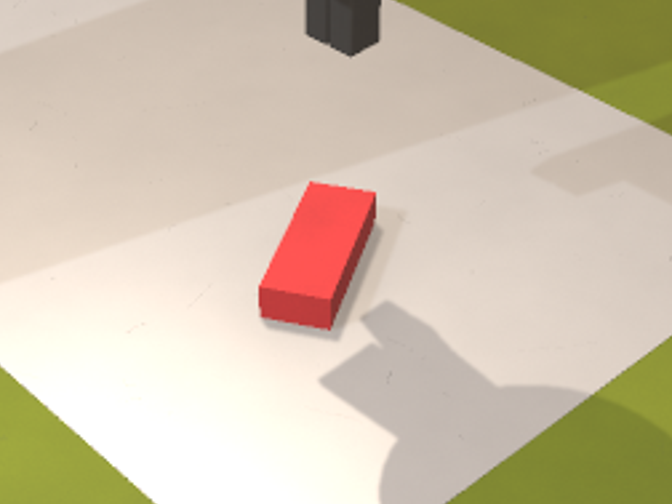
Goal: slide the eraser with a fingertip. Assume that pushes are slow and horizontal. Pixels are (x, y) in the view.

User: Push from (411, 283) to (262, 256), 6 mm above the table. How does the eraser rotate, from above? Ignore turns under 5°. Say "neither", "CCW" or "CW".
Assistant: CW
